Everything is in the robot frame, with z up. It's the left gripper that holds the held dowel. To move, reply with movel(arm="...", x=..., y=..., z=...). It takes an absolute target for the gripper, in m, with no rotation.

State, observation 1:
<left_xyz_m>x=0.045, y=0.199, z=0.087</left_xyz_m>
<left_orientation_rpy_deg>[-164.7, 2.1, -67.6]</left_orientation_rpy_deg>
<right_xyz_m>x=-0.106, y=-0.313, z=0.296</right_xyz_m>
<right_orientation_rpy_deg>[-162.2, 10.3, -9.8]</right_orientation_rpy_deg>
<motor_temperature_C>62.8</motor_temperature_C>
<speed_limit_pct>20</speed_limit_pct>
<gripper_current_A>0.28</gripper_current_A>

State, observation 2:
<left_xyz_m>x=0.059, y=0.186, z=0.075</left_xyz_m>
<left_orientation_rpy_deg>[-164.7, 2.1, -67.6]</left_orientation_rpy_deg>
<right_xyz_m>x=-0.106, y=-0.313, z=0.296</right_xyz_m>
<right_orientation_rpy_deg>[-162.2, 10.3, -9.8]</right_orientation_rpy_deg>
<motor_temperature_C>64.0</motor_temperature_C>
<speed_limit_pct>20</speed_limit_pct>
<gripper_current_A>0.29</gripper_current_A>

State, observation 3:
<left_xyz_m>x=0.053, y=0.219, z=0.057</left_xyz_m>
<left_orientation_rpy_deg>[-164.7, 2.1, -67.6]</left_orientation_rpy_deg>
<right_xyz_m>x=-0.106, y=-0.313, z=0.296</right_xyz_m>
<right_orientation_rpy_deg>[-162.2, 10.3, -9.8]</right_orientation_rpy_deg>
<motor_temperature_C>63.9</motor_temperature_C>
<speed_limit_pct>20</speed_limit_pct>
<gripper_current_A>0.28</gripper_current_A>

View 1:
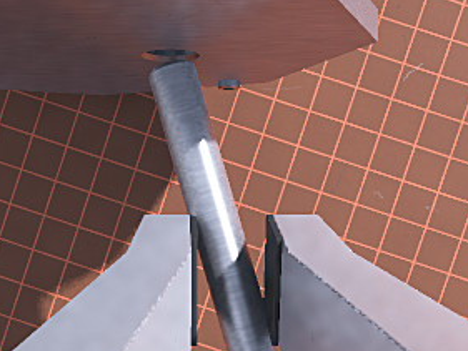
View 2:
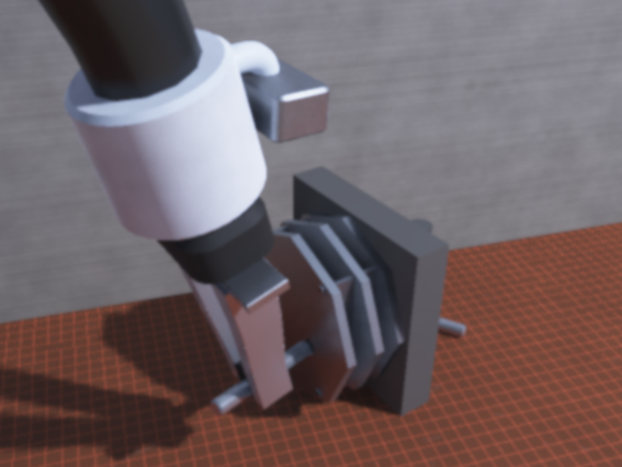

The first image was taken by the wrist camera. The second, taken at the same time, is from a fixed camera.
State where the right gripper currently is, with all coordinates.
x=-0.106, y=-0.313, z=0.296
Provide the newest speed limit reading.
20%
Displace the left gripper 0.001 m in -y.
movel(arm="left", x=0.053, y=0.218, z=0.057)
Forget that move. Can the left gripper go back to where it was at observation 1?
movel(arm="left", x=0.045, y=0.199, z=0.087)
